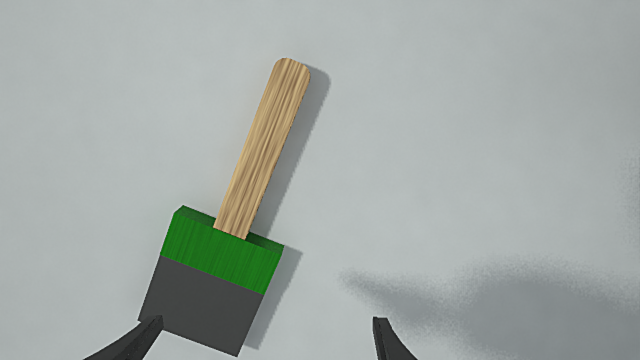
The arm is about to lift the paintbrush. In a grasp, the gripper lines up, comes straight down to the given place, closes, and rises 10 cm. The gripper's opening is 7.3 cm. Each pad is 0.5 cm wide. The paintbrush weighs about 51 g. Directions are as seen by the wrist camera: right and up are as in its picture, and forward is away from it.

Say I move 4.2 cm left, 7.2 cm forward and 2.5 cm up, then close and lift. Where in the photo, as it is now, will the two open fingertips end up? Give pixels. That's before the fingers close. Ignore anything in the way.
(141, 224) and (276, 225)

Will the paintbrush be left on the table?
No

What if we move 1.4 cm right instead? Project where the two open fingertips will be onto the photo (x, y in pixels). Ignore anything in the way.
(202, 320) and (412, 322)

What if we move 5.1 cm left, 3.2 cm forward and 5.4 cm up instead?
(75, 170) and (242, 170)
